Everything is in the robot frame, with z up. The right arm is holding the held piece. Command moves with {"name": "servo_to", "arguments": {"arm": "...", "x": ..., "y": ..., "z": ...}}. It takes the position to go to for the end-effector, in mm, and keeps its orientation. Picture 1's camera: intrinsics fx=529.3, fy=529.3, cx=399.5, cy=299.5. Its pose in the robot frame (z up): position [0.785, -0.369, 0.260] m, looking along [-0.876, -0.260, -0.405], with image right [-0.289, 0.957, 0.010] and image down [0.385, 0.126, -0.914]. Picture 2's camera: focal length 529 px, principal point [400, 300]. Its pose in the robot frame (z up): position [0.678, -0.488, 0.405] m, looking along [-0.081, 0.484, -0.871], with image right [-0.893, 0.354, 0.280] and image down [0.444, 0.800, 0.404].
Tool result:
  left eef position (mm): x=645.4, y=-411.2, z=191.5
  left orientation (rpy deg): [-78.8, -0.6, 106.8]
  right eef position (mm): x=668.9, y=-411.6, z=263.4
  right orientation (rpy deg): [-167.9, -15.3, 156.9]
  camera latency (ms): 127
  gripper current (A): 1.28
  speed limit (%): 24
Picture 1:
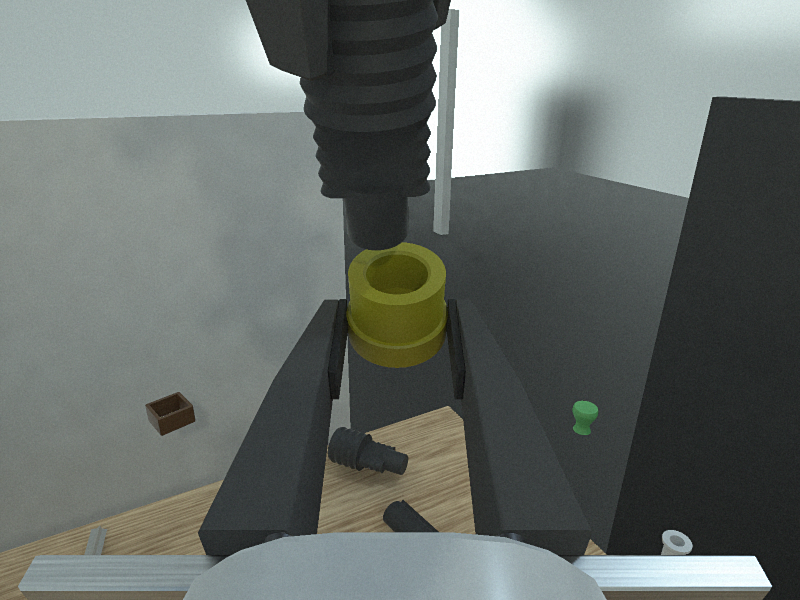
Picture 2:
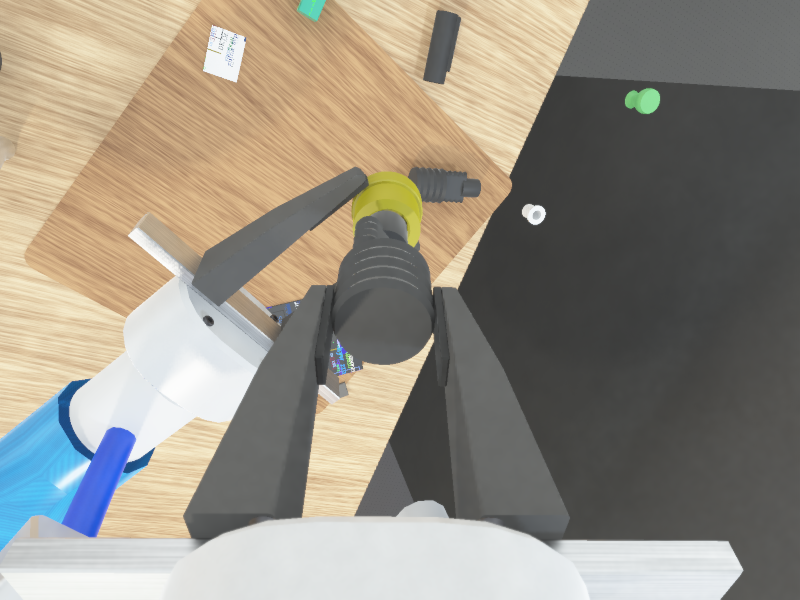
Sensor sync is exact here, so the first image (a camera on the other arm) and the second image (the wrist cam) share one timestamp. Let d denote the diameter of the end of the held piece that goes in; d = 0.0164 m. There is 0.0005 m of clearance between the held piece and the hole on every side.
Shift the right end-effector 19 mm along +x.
{"name": "servo_to", "arguments": {"arm": "right", "x": 687.9, "y": -411.6, "z": 263.4}}
